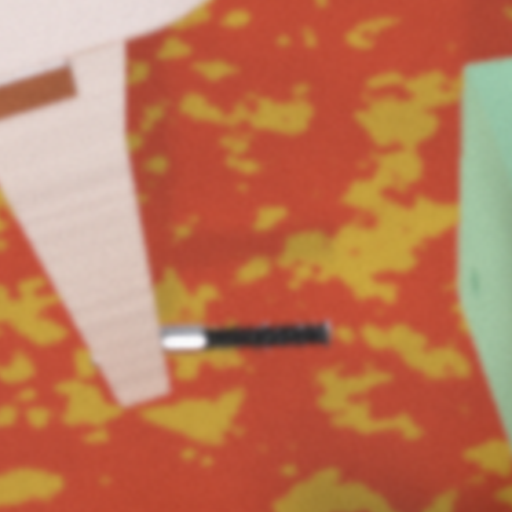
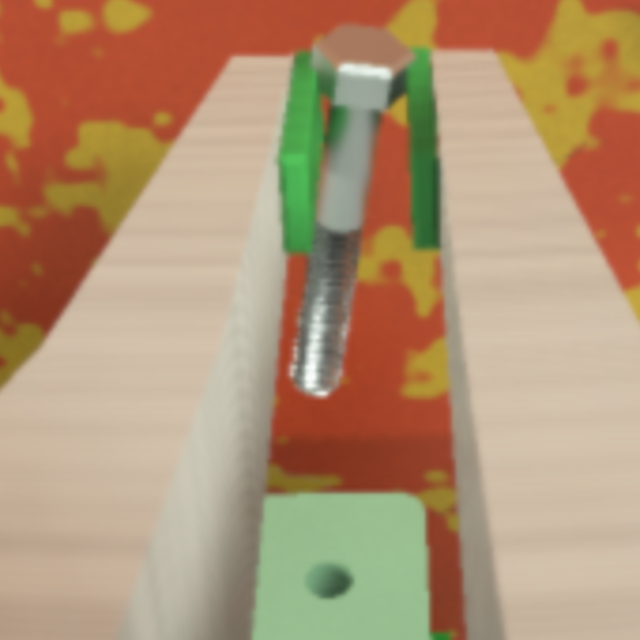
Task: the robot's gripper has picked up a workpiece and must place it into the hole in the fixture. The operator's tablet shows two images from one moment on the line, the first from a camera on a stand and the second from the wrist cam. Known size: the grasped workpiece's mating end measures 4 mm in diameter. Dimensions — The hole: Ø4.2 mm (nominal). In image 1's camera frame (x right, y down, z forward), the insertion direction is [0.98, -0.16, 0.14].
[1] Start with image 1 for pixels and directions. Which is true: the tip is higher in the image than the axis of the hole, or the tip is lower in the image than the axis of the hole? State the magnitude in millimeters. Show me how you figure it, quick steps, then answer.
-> Tip at [329, 333], hole at [475, 283]
Gap along the axis ≈ 19.8 mm
Pushed straight in, it lands at [474, 309]
Its miss has a component of 26.0 px down in the image
Scale that way ≈ 7.5 px/mm
Offset = 26.0 / 7.5 = 3.5 mm
So: 3.5 mm lower
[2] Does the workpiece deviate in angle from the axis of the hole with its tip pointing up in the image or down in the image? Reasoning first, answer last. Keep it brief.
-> Tip at [329, 333]
20 mm back along its center line: [179, 339]
If it were straight, that would be at [182, 358]
The difference has a component of 18.6 px up in the image
At about 7.54 px/mm, that's 18.6 / 7.54 = 2.5 mm
Its rear end leans asin(2.5 / 20) = 7° that way, so its tip points down in the image
So: Down
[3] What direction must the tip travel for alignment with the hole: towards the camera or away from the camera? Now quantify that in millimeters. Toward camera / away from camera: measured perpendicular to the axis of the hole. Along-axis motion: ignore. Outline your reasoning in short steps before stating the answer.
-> Image 1: tip at [329, 333], hole at [475, 283]
Image 2: tip at [314, 379], hole at [329, 580]
Let g be the gap along the axis, d the offset away from image 1's camera, and s the offset downward in image 1
s ≈ 3.5 mm
In image 1 it looks 20.1 mm out along the axis: 0.98 g + 0.19 d = 20.1
In image 2 it looks 0.4 mm across the axis (right is positive): 0.75 d - 0.66 s = 0.4
Solving: g = 19.8 mm, d = 3.6 mm
So: 3.6 mm towards
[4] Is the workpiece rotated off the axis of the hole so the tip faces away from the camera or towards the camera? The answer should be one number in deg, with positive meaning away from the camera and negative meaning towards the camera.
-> -7
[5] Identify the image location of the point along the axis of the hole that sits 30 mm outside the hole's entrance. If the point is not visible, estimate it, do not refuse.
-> [254, 319]
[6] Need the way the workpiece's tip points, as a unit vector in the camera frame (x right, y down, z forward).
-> [1.00, -0.04, 0.03]
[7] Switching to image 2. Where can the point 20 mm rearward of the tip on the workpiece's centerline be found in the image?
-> [344, 182]
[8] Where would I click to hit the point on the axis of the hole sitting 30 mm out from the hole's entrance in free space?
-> [305, 325]
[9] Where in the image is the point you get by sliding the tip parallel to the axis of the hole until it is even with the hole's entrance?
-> [329, 538]
